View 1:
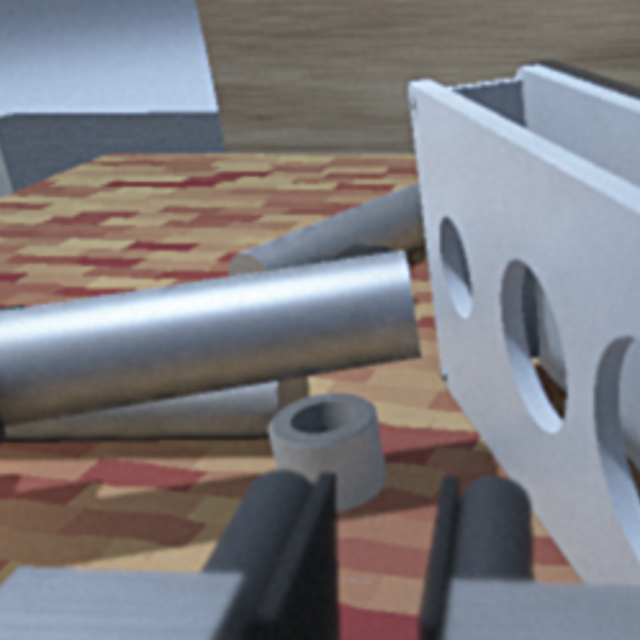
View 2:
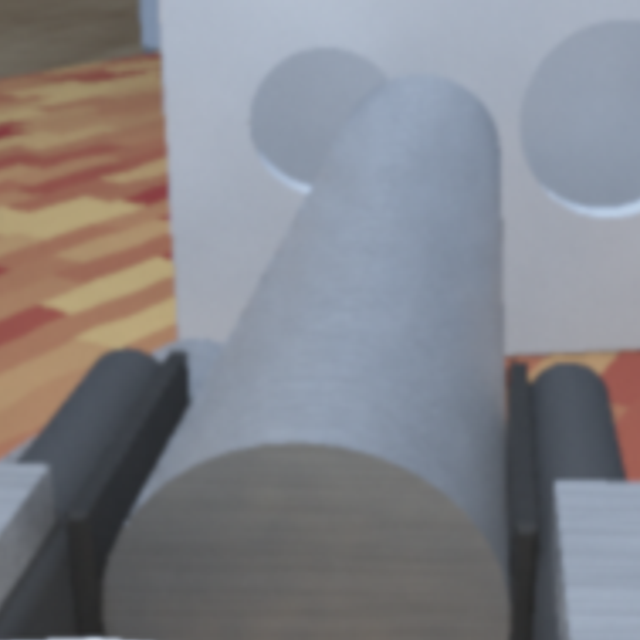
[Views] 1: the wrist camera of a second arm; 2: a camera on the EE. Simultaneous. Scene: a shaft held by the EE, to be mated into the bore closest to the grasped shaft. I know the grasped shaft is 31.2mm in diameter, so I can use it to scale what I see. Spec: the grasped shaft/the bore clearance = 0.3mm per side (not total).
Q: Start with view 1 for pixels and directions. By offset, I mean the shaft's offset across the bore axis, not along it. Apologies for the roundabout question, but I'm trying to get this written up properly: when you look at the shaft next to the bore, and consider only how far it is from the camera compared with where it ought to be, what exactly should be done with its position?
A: Move it farther from the camera
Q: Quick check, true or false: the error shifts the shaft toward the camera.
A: True
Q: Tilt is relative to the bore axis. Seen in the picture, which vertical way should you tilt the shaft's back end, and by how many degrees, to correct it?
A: Down, 3°
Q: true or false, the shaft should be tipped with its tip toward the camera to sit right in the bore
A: false
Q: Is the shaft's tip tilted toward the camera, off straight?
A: Yes.
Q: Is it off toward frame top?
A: No
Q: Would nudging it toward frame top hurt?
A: No
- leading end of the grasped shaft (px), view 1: (412, 304)
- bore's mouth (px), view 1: (454, 266)
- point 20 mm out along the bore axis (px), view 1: (391, 279)
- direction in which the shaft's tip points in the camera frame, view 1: [0.98, -0.16, 0.13]
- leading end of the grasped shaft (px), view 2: (421, 151)
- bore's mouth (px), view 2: (327, 122)
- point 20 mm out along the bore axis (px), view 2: (330, 145)
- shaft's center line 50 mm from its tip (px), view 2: (400, 238)
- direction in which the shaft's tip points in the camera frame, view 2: [0.00, -0.31, 0.95]
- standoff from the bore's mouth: 18.6 mm
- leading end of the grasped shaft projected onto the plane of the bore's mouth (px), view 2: (411, 130)
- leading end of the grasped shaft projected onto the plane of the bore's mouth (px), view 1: (473, 291)
